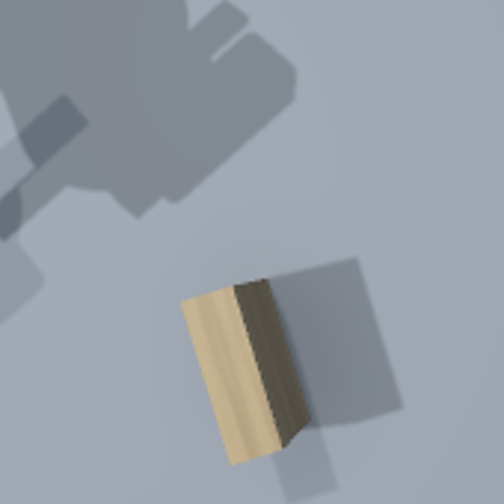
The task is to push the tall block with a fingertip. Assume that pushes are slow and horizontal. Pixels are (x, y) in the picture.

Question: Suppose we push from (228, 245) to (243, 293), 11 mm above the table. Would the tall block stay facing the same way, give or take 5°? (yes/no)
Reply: yes
